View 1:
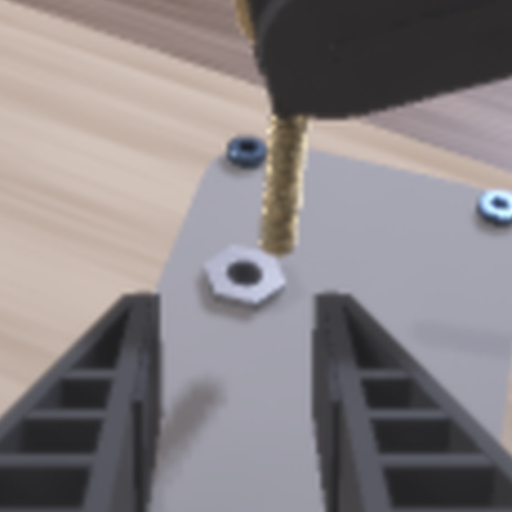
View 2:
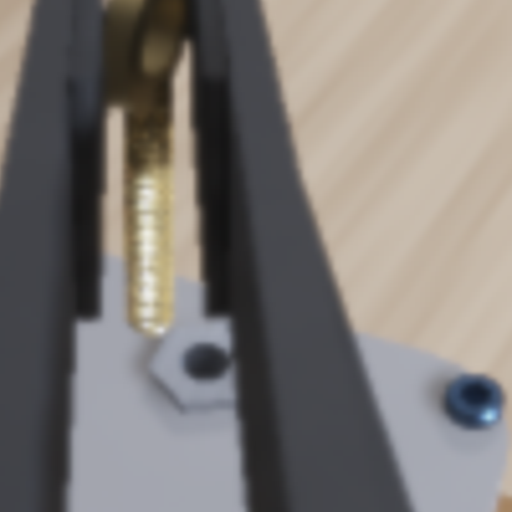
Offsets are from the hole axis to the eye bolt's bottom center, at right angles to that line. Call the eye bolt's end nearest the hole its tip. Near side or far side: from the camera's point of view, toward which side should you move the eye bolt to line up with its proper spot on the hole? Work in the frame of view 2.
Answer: Far side

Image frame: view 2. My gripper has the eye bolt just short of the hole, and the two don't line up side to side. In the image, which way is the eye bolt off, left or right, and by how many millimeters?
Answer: Left, 5.8 mm

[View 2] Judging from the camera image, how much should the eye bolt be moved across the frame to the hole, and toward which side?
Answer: 5.8 mm toward the right

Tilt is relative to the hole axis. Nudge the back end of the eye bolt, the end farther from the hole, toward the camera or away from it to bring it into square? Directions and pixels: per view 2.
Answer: Toward the camera
